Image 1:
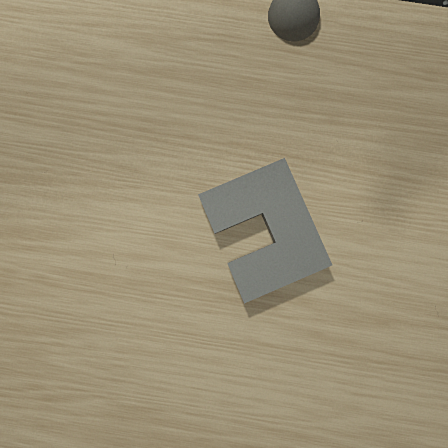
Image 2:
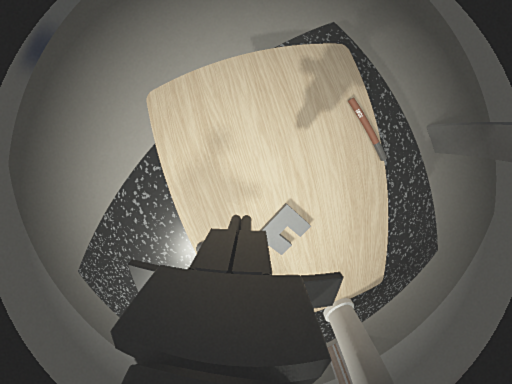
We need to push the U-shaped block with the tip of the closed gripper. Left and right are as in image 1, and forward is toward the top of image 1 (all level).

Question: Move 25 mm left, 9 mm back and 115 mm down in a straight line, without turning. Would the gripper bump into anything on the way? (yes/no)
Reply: no
